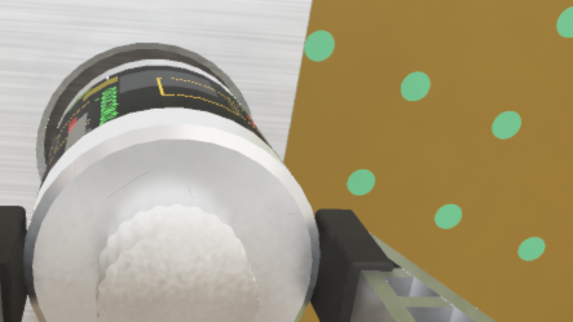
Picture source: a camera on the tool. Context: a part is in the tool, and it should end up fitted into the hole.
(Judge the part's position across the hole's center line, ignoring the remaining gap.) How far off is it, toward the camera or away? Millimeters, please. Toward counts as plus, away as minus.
+1.0 mm
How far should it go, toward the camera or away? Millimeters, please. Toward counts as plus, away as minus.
-1.0 mm
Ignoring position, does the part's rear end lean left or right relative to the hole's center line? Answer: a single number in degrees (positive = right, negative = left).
0.1
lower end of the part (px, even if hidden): (153, 160)
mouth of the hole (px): (146, 156)
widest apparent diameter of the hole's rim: 207 px
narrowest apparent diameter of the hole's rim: 198 px
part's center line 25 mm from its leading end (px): (158, 191)
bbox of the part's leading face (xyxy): [60, 66, 246, 245]
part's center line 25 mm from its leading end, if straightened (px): (158, 192)
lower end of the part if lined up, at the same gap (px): (147, 165)
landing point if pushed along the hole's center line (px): (151, 152)
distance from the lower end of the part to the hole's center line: 2.0 mm
